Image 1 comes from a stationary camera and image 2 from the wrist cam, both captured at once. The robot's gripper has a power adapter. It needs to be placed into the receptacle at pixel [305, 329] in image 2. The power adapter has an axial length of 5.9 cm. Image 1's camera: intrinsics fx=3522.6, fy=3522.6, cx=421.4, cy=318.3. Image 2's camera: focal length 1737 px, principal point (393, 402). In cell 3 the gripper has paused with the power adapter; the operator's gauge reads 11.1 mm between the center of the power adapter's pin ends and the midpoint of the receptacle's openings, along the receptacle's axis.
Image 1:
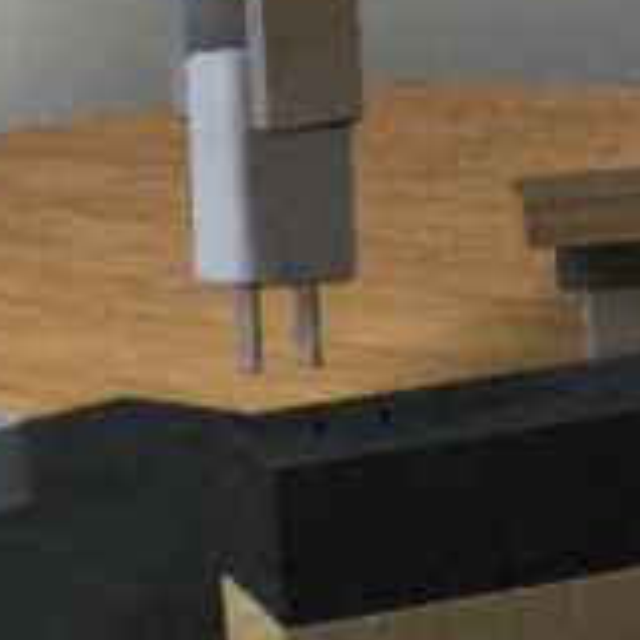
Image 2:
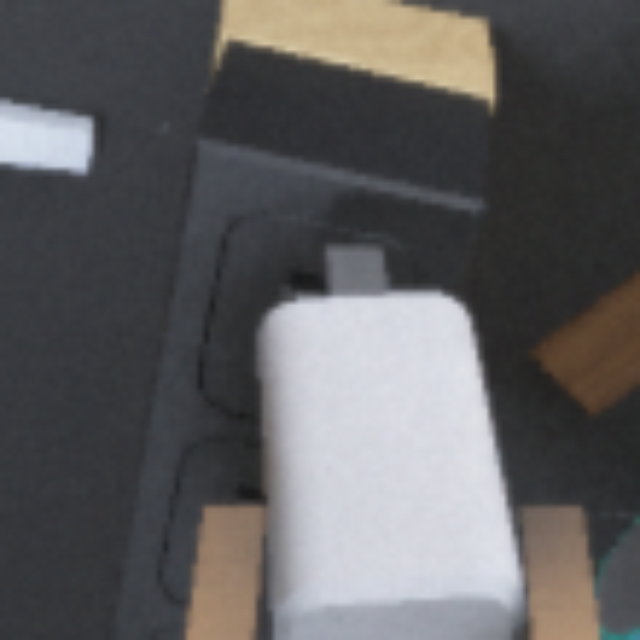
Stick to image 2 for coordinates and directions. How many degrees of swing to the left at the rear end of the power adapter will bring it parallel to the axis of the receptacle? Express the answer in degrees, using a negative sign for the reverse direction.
9

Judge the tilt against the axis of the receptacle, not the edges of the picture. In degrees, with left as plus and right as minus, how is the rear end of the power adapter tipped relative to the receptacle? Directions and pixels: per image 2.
-9°

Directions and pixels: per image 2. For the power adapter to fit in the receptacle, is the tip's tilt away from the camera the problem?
No

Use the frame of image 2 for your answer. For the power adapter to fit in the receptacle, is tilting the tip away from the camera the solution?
Yes

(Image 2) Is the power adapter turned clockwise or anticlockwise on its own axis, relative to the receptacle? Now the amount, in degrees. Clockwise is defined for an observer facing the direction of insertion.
13° anticlockwise

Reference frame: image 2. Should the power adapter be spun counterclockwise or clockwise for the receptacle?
Clockwise

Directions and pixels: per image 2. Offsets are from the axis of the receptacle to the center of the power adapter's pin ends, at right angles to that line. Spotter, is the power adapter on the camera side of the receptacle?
Yes

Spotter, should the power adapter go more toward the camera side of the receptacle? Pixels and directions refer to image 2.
No
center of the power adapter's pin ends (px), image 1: (280, 369)
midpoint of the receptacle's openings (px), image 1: (357, 421)
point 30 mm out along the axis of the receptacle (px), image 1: (346, 265)
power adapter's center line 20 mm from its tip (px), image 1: (275, 261)
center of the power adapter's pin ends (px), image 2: (354, 295)
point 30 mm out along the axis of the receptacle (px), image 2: (281, 469)
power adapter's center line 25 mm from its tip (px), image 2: (371, 437)
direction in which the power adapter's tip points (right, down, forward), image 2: [-0.09, -0.65, 0.76]
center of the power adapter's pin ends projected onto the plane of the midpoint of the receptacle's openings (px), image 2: (360, 249)
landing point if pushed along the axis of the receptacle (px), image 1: (284, 426)

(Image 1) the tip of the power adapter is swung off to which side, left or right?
left

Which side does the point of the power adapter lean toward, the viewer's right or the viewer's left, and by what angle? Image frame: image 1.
The viewer's left, 2°
